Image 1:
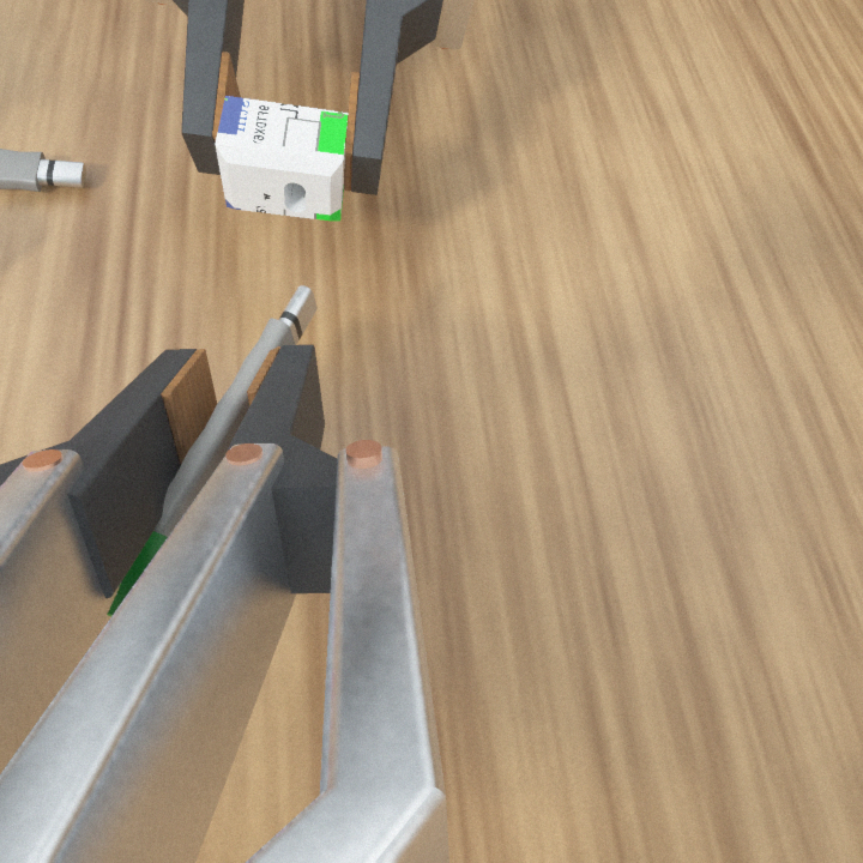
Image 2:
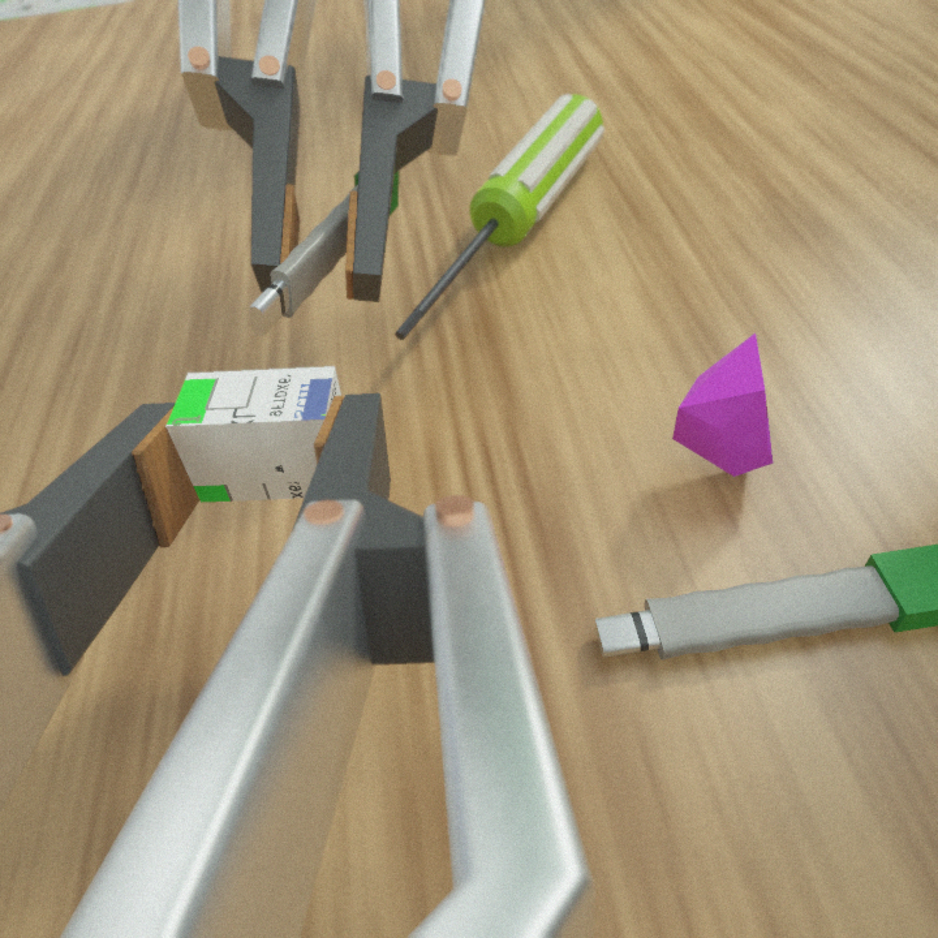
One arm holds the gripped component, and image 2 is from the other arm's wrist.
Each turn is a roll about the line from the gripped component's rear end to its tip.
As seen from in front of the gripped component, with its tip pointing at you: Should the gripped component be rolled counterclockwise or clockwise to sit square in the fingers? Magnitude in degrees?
Clockwise, 3°
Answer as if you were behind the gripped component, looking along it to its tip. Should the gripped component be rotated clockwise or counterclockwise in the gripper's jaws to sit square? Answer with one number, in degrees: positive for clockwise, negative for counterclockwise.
-3
